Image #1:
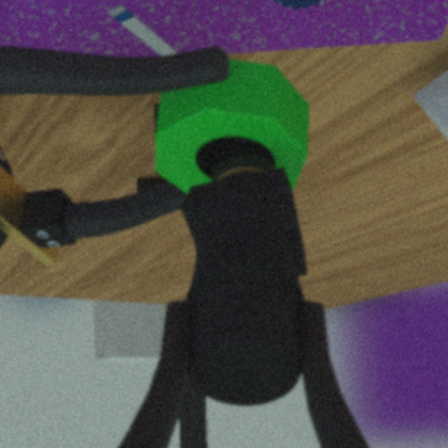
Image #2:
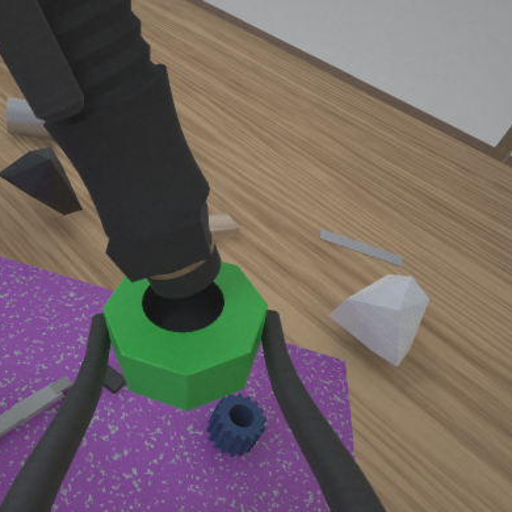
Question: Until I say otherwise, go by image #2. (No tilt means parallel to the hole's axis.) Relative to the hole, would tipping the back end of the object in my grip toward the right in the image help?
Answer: Yes
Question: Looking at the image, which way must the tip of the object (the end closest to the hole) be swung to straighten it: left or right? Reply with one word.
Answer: left
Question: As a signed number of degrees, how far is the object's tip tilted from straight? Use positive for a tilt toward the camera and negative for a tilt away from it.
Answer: +7.6°
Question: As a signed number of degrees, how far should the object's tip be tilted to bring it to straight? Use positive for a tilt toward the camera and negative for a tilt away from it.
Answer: -7.6°
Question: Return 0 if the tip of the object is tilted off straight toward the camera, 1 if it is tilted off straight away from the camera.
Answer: 0
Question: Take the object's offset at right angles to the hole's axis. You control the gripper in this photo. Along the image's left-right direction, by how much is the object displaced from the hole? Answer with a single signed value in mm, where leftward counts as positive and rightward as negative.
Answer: -1 mm
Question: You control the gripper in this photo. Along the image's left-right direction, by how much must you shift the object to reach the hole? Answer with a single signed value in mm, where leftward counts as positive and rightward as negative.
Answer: +1 mm
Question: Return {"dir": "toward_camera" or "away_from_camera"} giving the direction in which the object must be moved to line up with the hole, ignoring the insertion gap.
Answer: {"dir": "toward_camera"}
